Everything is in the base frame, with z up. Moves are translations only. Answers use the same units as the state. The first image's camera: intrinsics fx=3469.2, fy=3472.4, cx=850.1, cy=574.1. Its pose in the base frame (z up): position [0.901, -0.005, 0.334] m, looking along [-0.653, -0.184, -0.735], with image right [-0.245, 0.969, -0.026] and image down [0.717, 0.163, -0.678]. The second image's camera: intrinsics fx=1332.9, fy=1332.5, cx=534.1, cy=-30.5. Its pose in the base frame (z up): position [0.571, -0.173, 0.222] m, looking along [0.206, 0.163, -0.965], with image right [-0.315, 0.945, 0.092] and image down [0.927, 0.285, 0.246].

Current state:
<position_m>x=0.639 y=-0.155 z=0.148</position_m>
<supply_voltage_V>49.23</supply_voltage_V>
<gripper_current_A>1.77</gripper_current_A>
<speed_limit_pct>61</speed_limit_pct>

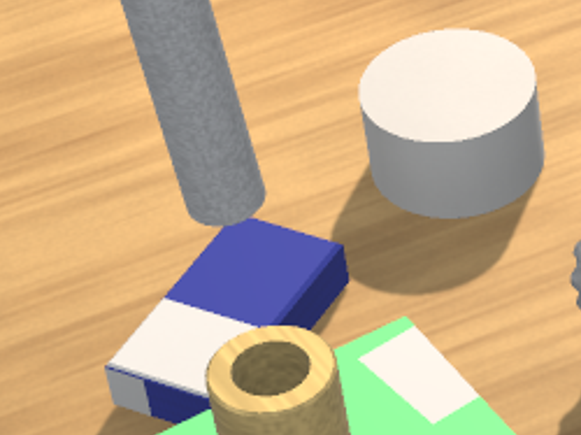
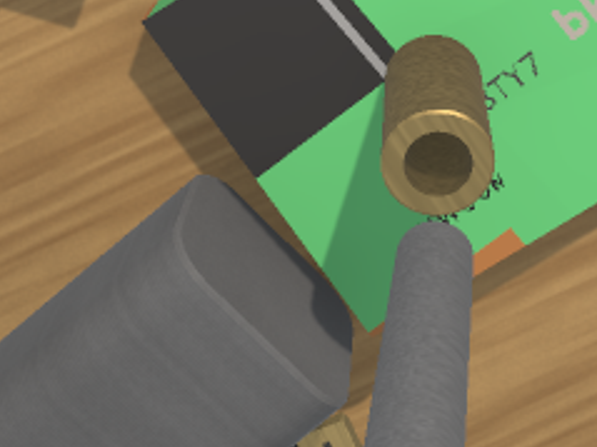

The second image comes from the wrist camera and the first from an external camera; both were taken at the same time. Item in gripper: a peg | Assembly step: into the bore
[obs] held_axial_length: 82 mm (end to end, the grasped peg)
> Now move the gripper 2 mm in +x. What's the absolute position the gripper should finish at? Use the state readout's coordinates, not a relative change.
x=0.641 y=-0.155 z=0.148
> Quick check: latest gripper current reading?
1.77 A
